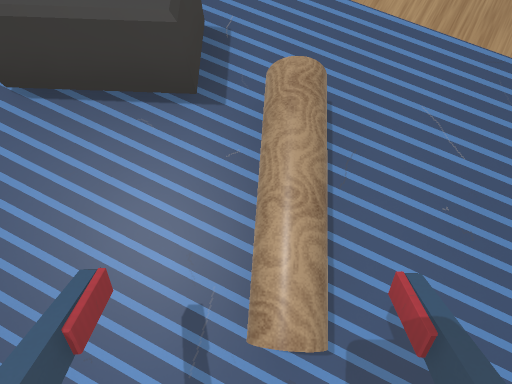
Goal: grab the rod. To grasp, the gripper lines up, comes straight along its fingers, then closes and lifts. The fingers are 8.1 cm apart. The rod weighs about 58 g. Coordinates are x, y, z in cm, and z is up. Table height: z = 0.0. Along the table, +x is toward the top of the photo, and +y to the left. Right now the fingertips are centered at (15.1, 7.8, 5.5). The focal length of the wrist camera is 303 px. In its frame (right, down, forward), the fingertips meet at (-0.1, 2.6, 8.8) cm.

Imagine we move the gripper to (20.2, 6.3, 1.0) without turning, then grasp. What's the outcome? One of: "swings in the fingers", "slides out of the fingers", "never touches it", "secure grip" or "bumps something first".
secure grip
